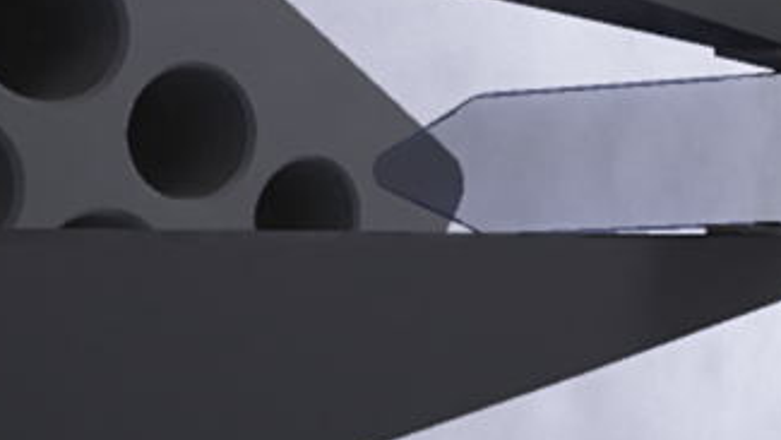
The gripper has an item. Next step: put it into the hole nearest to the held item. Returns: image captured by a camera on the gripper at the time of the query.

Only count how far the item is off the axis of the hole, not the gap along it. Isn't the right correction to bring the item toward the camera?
No
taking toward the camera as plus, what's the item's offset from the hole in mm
+5.1 mm
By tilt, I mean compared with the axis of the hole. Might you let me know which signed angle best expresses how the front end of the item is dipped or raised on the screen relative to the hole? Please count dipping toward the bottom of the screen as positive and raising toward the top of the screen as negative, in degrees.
+5°
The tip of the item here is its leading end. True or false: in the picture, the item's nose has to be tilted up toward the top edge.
True
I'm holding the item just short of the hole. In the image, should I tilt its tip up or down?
Up
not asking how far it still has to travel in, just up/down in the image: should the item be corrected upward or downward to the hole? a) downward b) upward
b
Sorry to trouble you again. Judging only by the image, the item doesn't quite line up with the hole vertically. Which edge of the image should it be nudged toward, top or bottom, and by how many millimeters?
Top, 3.6 mm
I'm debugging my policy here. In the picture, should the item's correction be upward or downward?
Upward
